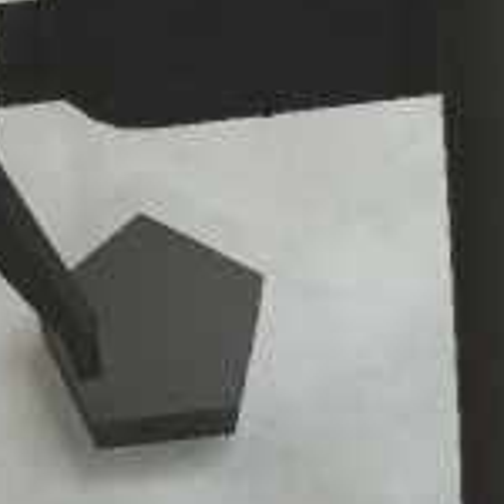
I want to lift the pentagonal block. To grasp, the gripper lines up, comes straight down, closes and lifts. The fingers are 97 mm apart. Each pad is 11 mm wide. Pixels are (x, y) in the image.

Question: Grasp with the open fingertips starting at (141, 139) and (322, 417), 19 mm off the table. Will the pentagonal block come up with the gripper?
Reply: No.
